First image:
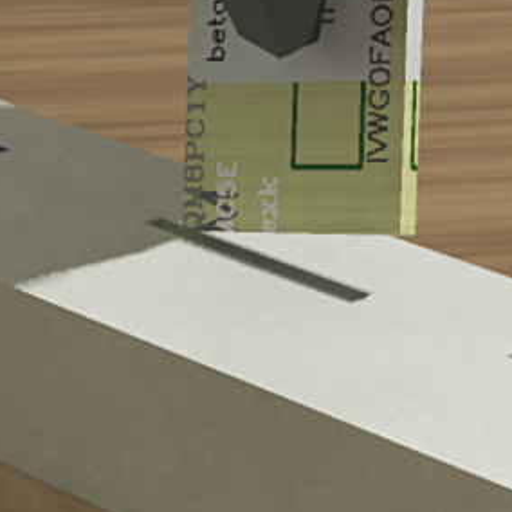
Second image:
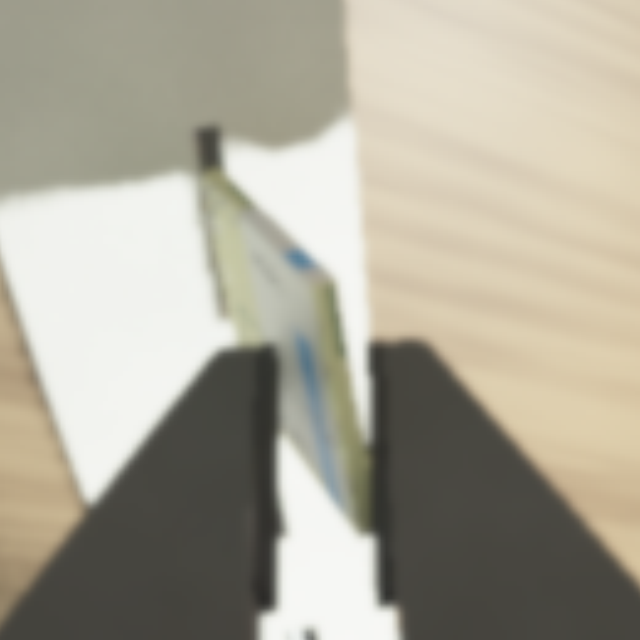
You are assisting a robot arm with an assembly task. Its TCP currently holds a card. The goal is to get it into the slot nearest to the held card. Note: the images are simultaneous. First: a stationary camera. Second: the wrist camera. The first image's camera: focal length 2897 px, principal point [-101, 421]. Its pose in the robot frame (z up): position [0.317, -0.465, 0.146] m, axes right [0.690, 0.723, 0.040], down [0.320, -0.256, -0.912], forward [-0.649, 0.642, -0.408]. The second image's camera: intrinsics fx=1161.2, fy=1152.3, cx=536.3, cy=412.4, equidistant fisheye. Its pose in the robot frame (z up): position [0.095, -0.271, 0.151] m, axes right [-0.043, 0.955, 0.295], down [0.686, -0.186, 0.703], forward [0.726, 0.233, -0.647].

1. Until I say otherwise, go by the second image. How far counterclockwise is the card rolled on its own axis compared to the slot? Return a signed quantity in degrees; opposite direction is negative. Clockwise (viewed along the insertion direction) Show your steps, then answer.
Across its leading end, its midline runs from [221, 282] to [241, 276]
Matched to the slot, that would run from [221, 282] to [241, 276]
So it's rolled about 0°
Final answer: 0

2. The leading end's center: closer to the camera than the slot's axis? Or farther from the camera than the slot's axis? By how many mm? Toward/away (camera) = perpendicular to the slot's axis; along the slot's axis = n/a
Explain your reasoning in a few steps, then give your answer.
The second image: leading end at [231, 279], slot at [222, 227]
The first image: leading end at [295, 233], slot at [255, 256]
Let g be the gap along the axis, d the offset away from the second image's camera, and s the offset to the right in the second image
s ≈ 0.1 mm
In the second image it looks 5.3 mm out along the axis: 0.59 g + 0.8 d = 5.3
In the first image it looks 2.3 mm out along the axis: 0.94 g - 0.22 d + 0.27 s = 2.3
Solving: g = 3.4 mm, d = 4.1 mm
Final answer: Farther, 4.1 mm

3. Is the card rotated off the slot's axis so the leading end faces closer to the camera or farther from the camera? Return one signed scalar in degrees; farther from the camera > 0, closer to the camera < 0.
15

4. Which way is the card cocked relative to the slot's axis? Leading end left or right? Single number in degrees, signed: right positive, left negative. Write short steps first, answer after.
Leading end at [231, 279]
30 mm back along its center line: [339, 408]
If it were straight, that would be at [272, 502]
The difference has a component of 82.3 px right
At about 12.21 px/mm, that's 82.3 / 12.21 = 6.7 mm
Its rear end leans asin(6.7 / 30) = 13° that way, so its leading end points left
Final answer: -13
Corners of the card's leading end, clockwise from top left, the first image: [183, 230], [197, 231], [414, 236], [400, 236]
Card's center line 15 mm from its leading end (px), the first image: [300, 62]
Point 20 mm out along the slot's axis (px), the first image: [276, 40]
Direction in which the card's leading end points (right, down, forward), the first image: [-0.02, 1.00, 0.07]
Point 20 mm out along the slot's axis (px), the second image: [244, 359]
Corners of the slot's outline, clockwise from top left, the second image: [193, 129], [219, 125], [249, 314], [226, 318]
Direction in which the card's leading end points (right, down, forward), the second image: [-0.50, -0.44, 0.74]
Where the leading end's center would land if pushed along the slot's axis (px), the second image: [228, 259]
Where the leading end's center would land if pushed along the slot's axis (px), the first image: [291, 269]

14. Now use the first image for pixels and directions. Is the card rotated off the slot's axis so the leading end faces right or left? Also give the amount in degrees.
Right, 4°

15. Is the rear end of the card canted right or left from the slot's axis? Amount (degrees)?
Left, 4°
